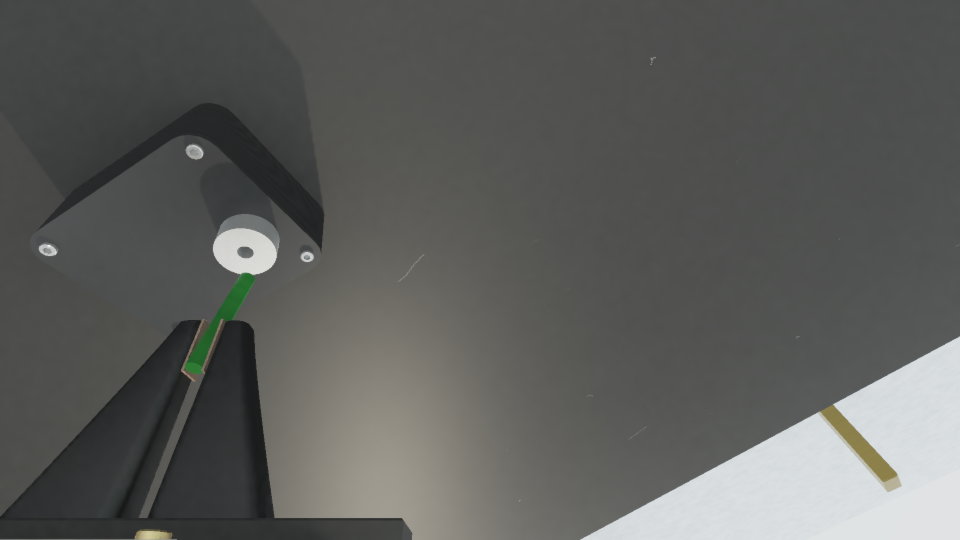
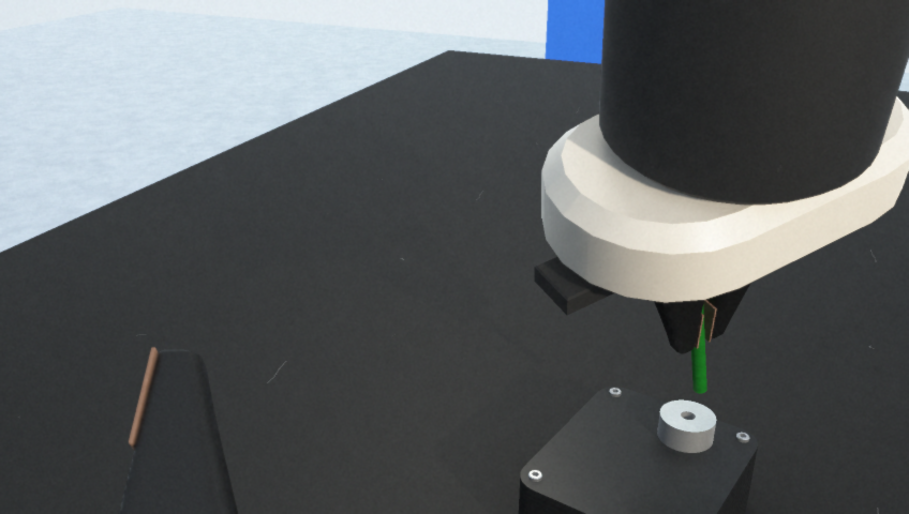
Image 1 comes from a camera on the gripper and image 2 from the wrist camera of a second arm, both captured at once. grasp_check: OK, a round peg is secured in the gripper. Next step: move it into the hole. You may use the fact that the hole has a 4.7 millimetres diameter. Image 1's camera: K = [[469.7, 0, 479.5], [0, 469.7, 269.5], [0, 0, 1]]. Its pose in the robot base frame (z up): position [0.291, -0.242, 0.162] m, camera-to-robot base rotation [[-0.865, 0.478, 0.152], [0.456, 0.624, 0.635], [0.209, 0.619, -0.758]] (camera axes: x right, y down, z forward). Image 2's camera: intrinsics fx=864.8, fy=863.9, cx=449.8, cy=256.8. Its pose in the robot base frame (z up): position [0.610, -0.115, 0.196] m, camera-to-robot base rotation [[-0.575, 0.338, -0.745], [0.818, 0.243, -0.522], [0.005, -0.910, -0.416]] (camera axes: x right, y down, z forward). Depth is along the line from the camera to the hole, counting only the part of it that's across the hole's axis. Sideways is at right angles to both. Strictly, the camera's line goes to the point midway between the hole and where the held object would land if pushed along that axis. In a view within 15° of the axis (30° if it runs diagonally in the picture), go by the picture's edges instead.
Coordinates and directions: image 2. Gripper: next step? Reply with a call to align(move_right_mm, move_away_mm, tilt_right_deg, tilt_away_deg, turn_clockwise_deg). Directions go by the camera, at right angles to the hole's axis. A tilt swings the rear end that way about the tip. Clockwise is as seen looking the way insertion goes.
align(-2.5, 0.0, 8, 9, 0)
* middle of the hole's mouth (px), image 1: [245, 252]
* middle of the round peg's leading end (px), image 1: [247, 277]
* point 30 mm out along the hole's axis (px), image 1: [226, 320]
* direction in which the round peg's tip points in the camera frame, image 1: [0.00, -0.63, 0.77]
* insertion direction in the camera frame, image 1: [-0.21, -0.62, 0.76]
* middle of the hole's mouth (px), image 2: [688, 415]
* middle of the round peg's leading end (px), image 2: [700, 389]
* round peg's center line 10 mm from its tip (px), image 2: [698, 364]
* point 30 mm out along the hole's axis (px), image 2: [699, 335]
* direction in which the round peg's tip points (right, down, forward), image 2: [0.18, 0.85, 0.49]
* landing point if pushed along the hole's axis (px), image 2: [696, 417]
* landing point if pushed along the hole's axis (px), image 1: [253, 256]
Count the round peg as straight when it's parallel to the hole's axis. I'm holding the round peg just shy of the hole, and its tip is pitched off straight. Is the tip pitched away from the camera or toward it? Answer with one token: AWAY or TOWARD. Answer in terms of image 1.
TOWARD
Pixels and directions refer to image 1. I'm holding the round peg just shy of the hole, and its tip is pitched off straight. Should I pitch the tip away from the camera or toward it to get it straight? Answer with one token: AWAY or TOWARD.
AWAY
